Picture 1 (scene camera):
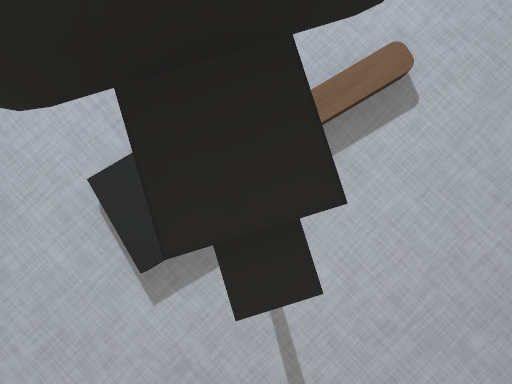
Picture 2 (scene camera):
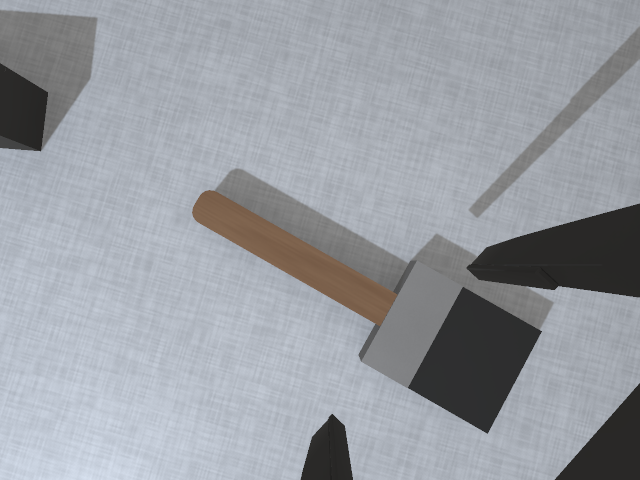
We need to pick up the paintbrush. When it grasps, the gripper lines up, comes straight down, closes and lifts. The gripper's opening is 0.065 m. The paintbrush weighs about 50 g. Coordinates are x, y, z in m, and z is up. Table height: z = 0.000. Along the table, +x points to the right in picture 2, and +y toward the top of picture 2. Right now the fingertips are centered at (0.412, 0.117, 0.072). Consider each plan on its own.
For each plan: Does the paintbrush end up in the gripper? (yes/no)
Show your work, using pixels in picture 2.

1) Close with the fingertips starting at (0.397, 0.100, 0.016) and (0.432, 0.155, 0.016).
Open fingertips: (348, 354) and (418, 240)
Their height above the table: 0.016 m
Way in: clear.
Between the pads: nothing. They close 0.004 m short of it.
Answer: no

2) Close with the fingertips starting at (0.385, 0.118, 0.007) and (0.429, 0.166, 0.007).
Open fingertips: (322, 313) and (407, 219)
Their height above the table: 0.007 m
Way in: clear.
The fingers overlap it by 0.005 m from their tips.
Width at the pads: 0.017 m
Once gripped, the pads press on it head-on.
Weight: about 50 g
Center of mass: (390, 311), 0.025 m horizontally from the middle of where it's gripped
The pads can hold that.
Answer: yes

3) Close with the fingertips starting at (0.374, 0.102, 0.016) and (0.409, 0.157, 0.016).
Open fingertips: (300, 349) and (371, 235)
Their height above the table: 0.016 m
Way in: clear.
Between the pads: nothing. They close 0.004 m short of it.
Answer: no

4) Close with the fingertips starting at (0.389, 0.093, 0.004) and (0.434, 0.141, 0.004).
Open fingertips: (331, 360) and (417, 268)
Their height above the table: 0.004 m
Way in: a finger hits the paintbrush at (427, 270).
Answer: no

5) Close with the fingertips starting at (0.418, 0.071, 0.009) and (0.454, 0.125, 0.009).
Open fingertips: (389, 408) and (459, 298)
Their height above the table: 0.009 m
Way in: a finger hits the paintbrush at (468, 300).
Answer: no
